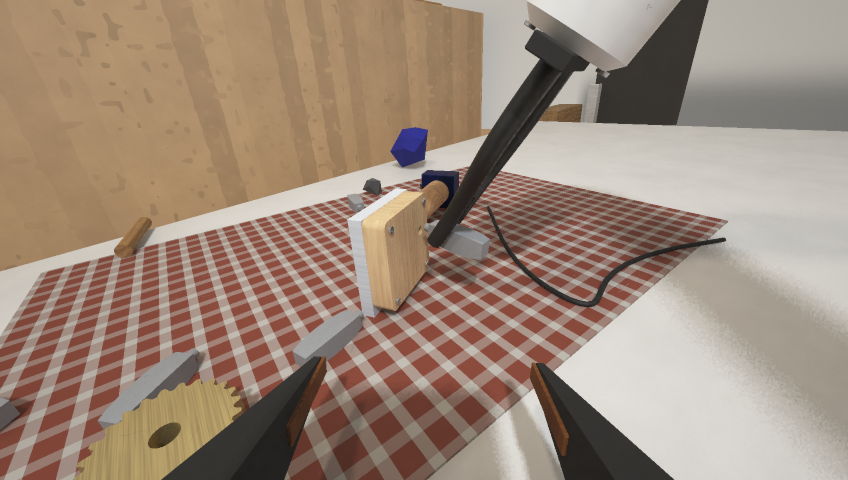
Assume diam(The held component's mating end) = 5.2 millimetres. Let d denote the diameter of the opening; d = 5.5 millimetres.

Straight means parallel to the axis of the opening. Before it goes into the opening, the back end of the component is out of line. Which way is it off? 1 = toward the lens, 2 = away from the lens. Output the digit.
1
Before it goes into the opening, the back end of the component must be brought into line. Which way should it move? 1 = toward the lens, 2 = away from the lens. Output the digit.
2
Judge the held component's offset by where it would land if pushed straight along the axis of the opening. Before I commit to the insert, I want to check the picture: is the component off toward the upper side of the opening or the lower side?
It's off toward the upper side in the picture.
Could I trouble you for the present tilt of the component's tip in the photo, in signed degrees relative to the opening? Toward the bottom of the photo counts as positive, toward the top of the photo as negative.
-12.0°
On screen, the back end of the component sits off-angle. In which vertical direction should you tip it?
Up
